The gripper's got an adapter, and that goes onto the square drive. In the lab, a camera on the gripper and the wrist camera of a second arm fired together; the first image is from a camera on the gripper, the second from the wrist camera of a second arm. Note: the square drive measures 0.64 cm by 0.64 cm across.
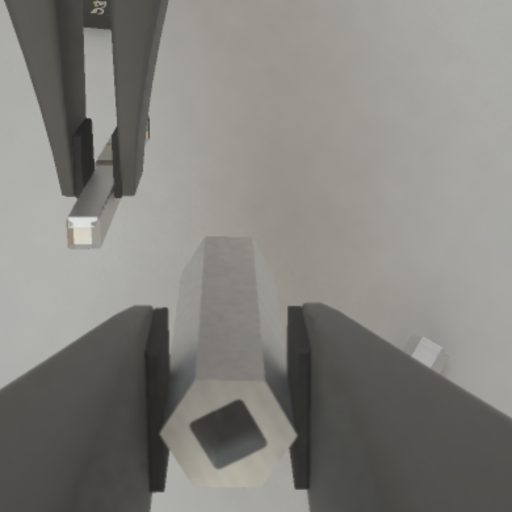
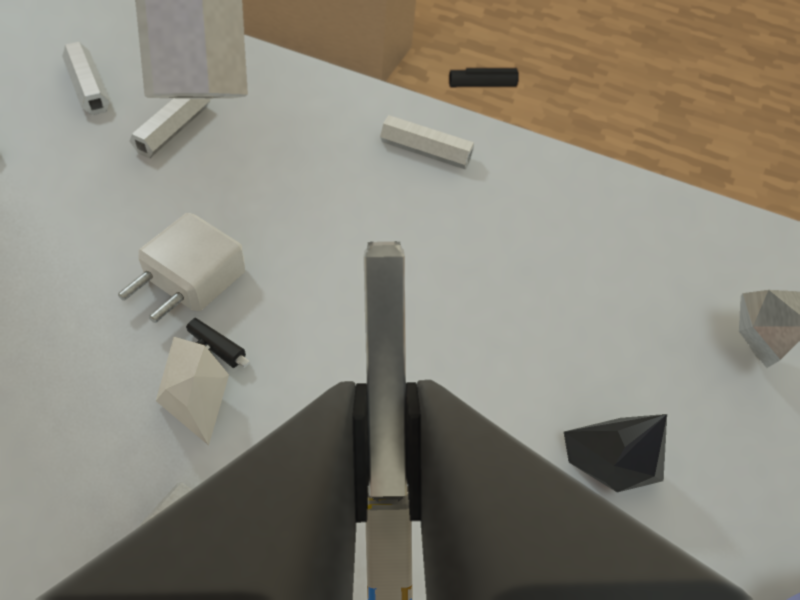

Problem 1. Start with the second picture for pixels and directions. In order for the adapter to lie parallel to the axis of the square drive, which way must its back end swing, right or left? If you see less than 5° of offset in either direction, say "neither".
neither
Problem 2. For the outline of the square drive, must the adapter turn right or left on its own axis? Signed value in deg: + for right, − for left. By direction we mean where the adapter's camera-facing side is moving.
-28
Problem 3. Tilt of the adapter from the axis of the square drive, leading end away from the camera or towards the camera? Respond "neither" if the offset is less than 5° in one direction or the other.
neither
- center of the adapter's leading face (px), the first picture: (227, 274)
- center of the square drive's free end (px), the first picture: (82, 235)
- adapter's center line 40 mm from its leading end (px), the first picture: (228, 392)
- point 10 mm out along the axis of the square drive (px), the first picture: (73, 253)
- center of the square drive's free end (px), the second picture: (383, 243)
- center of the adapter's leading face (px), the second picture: (196, 97)
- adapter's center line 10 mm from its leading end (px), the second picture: (190, 24)
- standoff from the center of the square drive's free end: 22.2 mm
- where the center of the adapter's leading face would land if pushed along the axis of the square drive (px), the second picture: (208, 246)
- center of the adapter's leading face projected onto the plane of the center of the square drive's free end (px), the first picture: (227, 232)
